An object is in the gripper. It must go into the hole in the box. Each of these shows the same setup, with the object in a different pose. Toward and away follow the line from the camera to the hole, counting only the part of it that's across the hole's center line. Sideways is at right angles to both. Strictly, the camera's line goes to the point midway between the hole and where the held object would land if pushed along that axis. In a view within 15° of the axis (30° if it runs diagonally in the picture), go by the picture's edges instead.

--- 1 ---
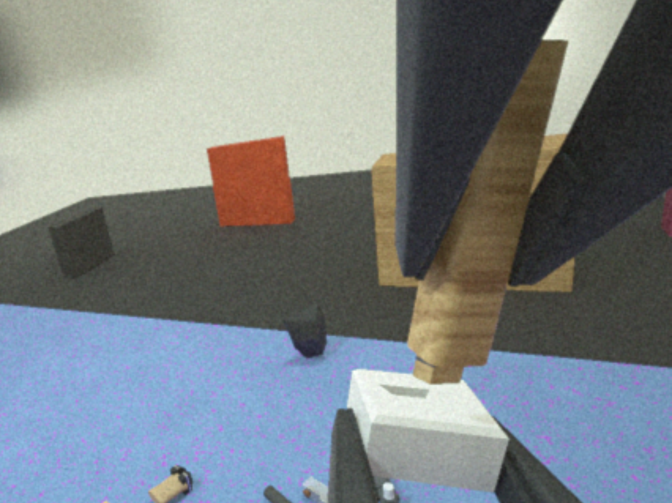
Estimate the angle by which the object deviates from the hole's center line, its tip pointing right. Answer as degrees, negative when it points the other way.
0
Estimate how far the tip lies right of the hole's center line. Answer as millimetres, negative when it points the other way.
6
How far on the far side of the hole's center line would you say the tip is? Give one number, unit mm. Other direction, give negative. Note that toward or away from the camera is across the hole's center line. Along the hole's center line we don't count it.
-11
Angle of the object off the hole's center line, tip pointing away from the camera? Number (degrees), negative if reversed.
0

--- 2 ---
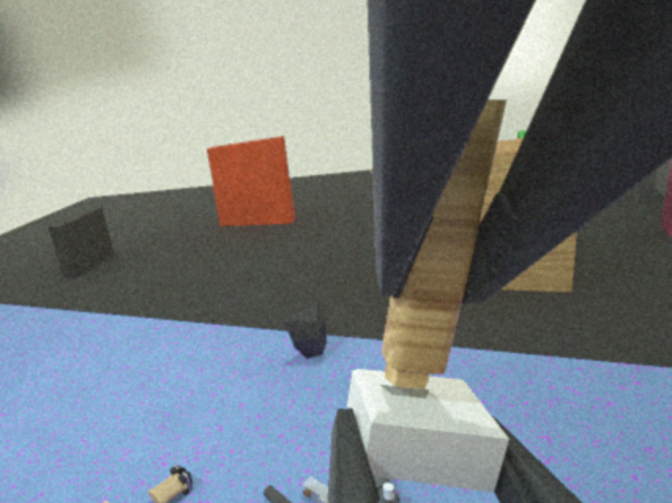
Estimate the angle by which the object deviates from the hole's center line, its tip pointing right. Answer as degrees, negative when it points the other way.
0
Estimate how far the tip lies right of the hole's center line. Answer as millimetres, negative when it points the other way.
0
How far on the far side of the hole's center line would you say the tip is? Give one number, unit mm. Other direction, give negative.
0
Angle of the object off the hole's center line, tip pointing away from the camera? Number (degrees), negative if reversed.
0

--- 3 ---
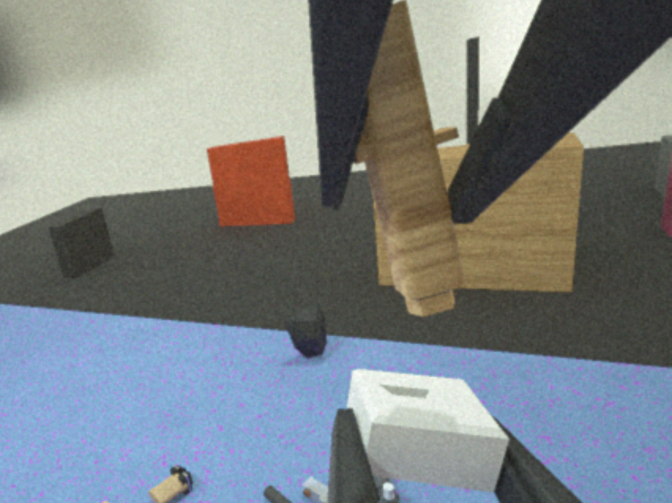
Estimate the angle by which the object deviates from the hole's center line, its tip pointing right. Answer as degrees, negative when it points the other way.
19
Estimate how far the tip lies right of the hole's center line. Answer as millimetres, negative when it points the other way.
2
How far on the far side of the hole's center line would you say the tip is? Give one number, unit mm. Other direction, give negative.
2

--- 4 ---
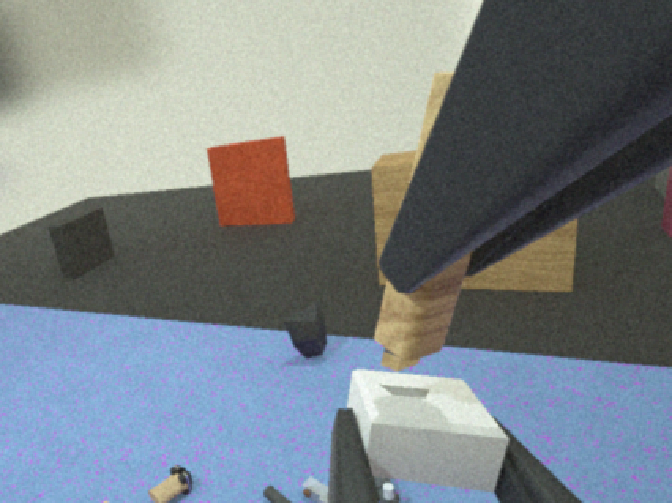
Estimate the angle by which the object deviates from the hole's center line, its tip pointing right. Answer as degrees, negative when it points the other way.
-3
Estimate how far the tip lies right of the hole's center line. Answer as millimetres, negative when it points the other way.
-2
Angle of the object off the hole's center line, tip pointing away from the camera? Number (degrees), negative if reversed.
8

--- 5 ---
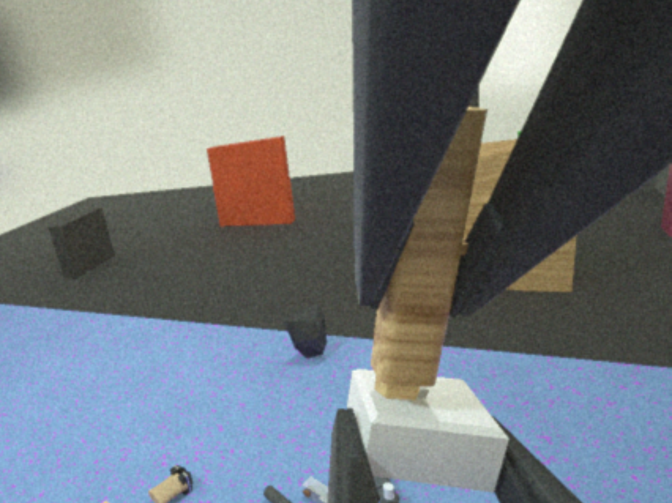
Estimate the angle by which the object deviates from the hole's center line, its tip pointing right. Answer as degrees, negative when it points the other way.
1
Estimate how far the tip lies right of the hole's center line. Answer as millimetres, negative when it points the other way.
-2
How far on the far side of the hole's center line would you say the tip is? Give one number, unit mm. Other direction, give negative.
-3
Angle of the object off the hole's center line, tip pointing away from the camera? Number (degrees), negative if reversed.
3

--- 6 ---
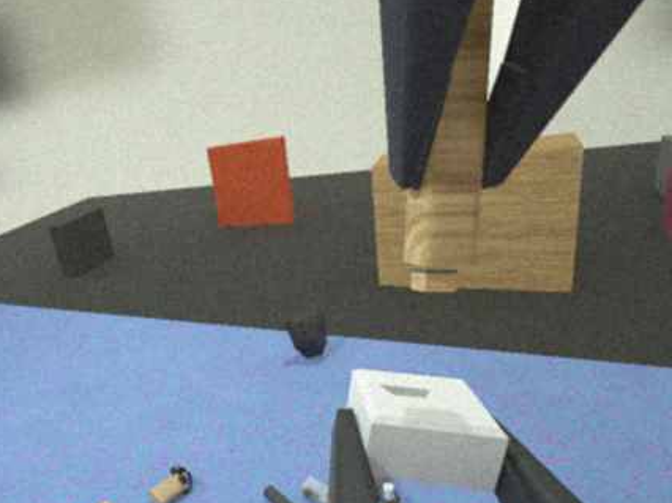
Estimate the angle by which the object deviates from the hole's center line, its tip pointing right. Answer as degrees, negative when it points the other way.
7
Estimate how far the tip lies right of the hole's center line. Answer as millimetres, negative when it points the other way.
2
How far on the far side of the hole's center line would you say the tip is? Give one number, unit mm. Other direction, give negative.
3
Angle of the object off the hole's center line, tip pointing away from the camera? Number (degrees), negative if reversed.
-8

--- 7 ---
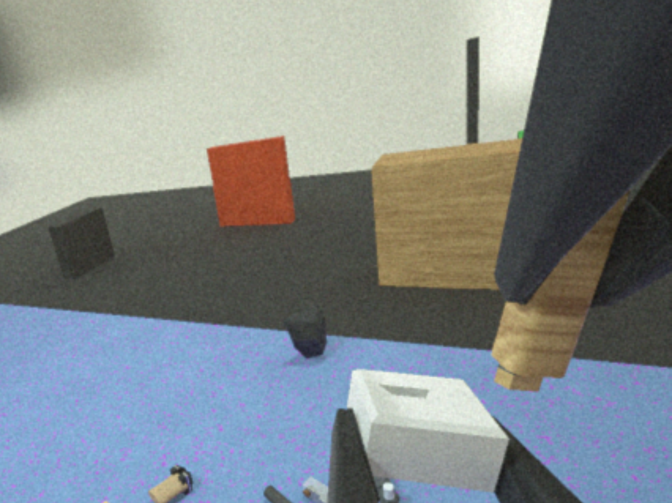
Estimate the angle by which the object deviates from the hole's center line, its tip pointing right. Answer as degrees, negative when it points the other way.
-1
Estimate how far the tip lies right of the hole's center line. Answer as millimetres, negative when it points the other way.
22
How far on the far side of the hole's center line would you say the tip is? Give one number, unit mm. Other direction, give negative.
18
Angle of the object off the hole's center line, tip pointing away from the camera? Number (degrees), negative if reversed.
1

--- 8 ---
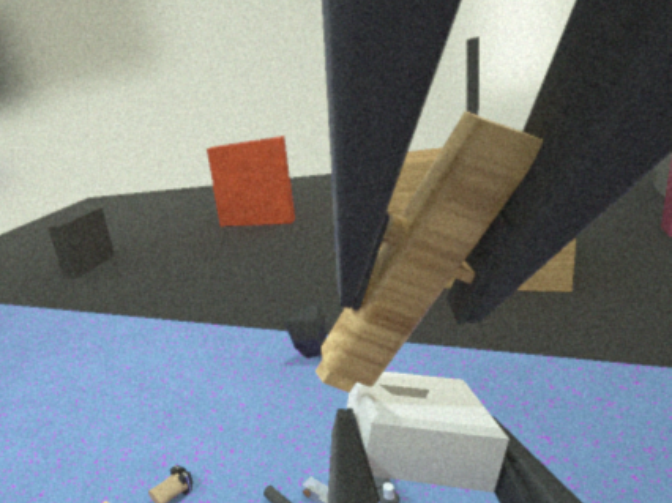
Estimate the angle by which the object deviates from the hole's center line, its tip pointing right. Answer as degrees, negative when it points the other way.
-20
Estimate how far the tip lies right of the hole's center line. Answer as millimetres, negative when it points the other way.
-16
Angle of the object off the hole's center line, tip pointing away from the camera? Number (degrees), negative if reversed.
4
